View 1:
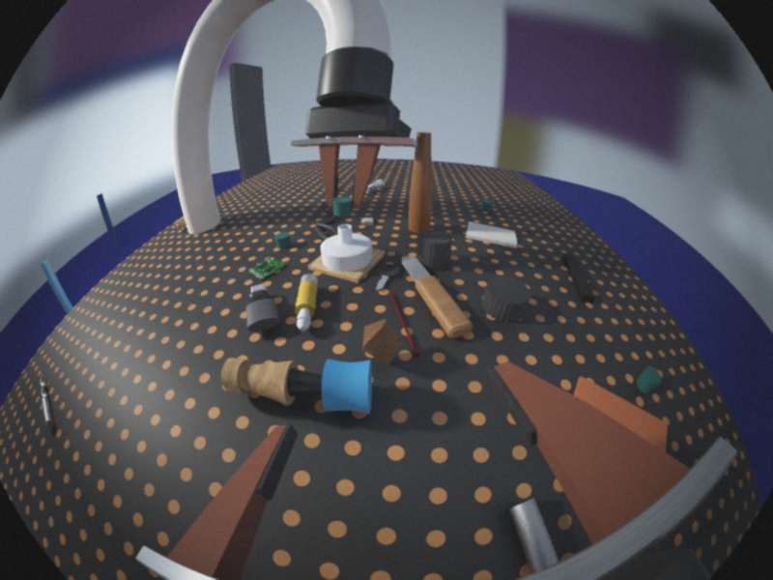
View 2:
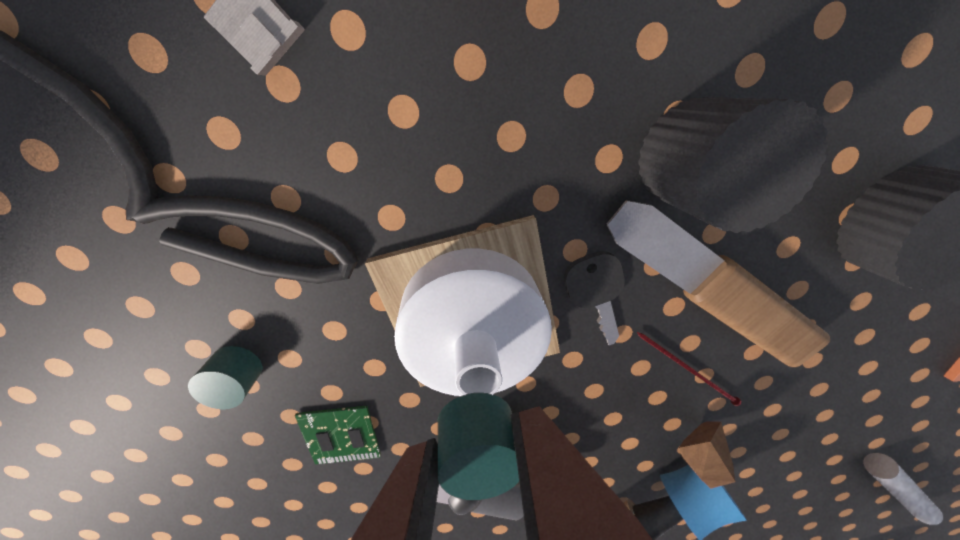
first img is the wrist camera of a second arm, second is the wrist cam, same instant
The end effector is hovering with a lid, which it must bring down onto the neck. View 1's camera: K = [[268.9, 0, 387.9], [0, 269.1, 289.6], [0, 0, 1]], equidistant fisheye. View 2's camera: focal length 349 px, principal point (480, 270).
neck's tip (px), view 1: (344, 227)
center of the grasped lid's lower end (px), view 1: (343, 212)
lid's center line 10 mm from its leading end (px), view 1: (343, 203)
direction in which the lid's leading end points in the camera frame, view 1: [-0.03, 0.79, 0.62]
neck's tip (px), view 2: (479, 382)
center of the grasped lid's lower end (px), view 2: (474, 418)
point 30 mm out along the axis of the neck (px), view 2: (490, 487)
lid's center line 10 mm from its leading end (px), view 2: (479, 456)
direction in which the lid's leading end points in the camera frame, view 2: [-0.12, -0.45, 0.88]
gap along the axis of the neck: 14.1 mm
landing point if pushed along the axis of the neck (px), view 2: (471, 377)
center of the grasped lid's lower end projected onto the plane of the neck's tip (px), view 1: (344, 225)

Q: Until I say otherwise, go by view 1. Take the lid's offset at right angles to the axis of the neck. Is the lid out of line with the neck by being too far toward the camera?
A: No

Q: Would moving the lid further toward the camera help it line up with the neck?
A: Yes

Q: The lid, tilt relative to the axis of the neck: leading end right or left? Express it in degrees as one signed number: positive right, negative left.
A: -1

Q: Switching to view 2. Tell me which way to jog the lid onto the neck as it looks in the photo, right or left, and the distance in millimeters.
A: Right, 2.0 millimeters

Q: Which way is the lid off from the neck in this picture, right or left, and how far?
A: Left, 2.0 mm
